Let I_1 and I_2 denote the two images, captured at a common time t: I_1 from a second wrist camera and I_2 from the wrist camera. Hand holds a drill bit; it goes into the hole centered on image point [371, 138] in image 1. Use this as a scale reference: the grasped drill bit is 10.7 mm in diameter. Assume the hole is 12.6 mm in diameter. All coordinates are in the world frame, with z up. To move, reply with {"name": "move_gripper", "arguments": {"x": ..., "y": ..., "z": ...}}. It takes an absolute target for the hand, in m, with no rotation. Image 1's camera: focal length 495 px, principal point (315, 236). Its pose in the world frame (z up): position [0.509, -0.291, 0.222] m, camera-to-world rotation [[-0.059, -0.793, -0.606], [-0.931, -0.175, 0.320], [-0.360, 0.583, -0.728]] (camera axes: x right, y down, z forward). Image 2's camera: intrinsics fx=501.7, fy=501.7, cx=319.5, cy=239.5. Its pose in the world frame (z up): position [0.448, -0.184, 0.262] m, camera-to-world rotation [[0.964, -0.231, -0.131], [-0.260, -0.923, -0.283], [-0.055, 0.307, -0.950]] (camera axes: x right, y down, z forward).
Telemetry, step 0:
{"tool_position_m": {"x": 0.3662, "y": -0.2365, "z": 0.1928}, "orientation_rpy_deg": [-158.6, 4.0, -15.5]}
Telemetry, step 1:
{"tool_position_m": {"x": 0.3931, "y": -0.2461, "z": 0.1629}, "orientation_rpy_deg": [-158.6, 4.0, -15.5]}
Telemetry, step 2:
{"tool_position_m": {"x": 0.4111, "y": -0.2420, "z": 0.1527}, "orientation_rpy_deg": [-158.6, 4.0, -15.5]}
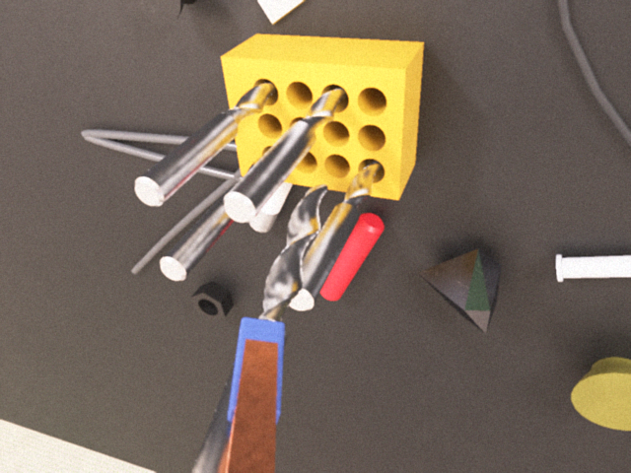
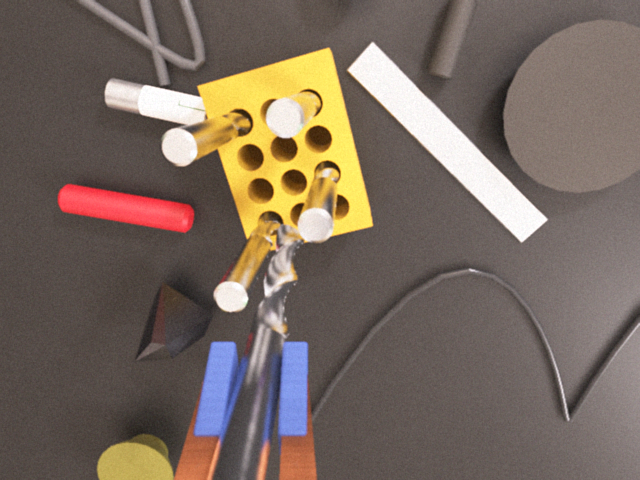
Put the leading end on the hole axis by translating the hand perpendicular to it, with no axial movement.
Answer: {"name": "move_gripper", "arguments": {"x": 0.4092, "y": -0.2482, "z": 0.1527}}

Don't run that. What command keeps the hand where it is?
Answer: {"name": "move_gripper", "arguments": {"x": 0.4111, "y": -0.2420, "z": 0.1527}}

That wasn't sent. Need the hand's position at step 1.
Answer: {"x": 0.3931, "y": -0.2461, "z": 0.1629}
